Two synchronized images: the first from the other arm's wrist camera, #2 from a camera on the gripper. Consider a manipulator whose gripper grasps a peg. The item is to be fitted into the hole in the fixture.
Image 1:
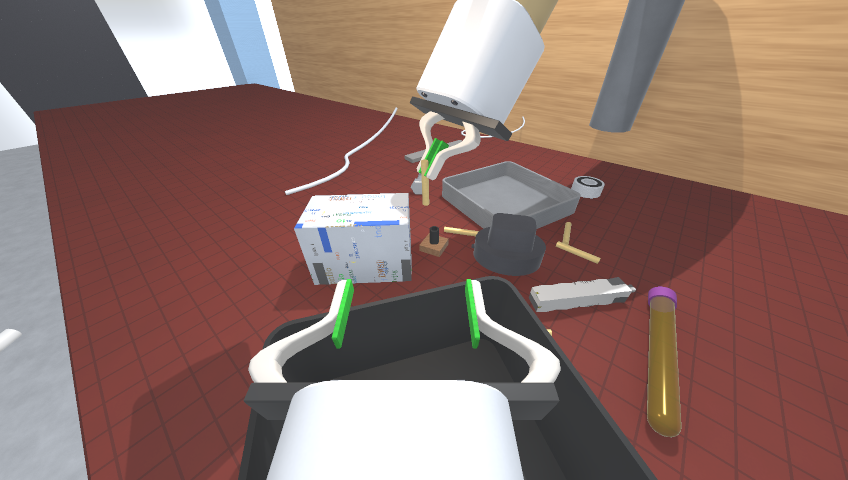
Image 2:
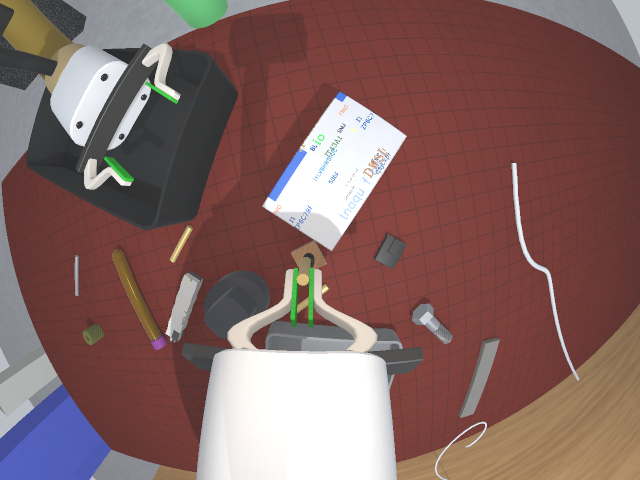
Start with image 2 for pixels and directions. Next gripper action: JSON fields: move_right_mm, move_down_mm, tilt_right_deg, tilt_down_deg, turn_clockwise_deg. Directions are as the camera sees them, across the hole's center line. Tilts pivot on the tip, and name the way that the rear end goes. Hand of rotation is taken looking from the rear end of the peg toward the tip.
{"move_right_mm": 0.0, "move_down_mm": 9.5, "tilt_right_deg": 0, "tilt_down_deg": 2, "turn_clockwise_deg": 0}
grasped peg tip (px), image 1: (426, 203)
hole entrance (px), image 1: (434, 228)
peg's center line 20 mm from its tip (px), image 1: (425, 182)
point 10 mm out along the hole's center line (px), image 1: (434, 219)
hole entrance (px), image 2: (308, 263)
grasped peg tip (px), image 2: (306, 261)
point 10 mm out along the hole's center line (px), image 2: (307, 267)
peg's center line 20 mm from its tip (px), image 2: (304, 269)
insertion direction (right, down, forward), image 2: [0.00, -0.14, 0.99]
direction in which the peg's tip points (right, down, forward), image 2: [0.00, -0.11, 0.99]
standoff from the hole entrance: 30 mm
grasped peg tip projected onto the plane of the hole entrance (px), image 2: (308, 251)
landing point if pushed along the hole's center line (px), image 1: (426, 232)
